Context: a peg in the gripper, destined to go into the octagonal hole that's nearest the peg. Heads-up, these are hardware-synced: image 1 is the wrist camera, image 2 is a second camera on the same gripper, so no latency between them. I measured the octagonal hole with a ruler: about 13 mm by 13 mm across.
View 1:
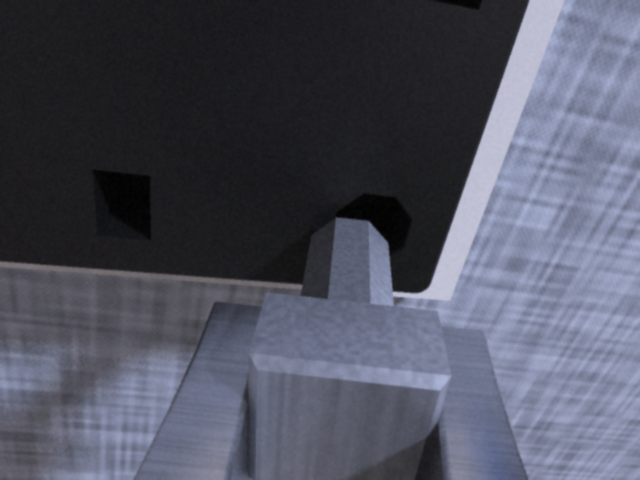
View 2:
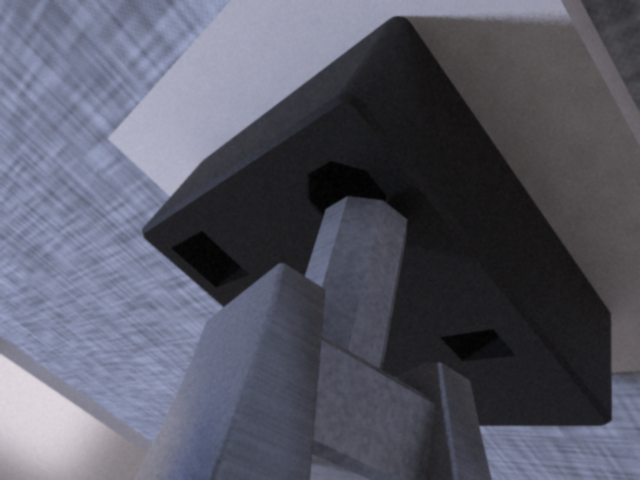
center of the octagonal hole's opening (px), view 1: (371, 230)
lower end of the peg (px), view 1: (348, 252)
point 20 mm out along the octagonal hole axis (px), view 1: (399, 305)
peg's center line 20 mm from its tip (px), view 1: (344, 333)
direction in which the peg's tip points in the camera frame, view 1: [0.07, -0.50, 0.86]
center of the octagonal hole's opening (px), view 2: (345, 198)
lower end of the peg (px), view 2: (366, 224)
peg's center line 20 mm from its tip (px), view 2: (337, 342)
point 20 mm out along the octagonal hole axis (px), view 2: (295, 293)
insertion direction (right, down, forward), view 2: [0.37, -0.69, 0.62]
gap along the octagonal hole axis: 3 mm
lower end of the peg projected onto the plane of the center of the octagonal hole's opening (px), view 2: (372, 210)
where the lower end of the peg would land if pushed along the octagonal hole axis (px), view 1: (345, 241)
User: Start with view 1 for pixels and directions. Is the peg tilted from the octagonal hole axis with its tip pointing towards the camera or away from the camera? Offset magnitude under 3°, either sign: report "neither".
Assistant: away
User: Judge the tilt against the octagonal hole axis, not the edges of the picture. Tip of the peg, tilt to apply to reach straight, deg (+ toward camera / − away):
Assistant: 4°
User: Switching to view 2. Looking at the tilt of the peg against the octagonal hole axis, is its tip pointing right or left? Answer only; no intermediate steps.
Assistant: left
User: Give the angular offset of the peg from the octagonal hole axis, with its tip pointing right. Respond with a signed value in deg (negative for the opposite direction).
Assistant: -9
